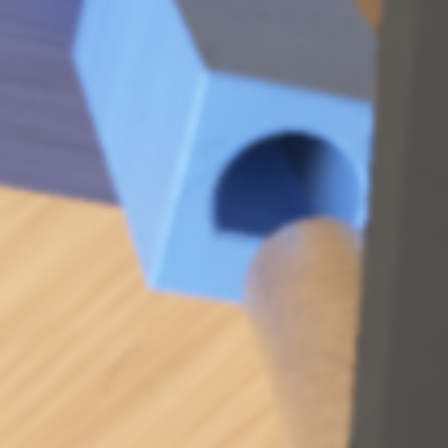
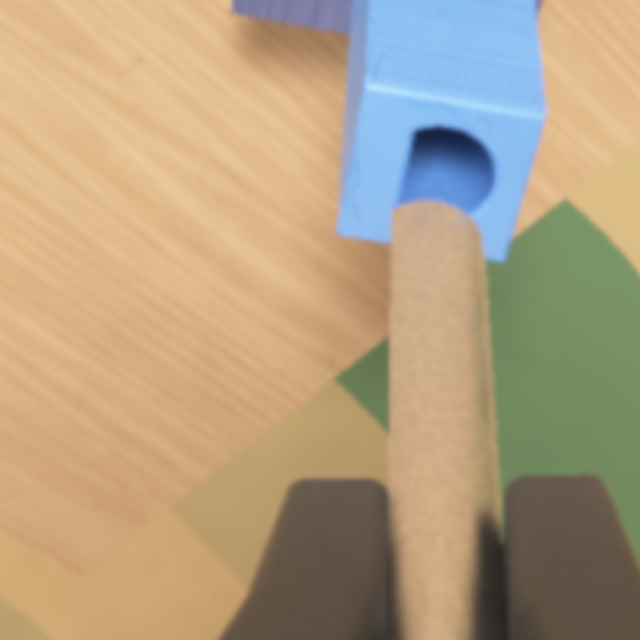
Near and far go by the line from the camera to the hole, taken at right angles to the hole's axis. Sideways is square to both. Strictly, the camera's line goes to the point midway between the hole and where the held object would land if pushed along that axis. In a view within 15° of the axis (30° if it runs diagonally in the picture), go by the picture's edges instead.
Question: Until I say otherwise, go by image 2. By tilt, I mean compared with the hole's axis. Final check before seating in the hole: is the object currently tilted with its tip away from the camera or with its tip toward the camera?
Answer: It is tilted with its tip 2° away from the camera.
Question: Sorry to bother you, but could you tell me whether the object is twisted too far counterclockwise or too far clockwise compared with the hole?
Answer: Counterclockwise
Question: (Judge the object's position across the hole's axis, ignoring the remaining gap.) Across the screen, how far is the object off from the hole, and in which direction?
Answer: 1.4 mm to the left
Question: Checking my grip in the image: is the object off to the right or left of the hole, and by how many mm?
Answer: Left, 1.4 mm
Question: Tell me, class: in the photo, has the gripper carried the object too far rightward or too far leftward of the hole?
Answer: It has carried it too far leftward.
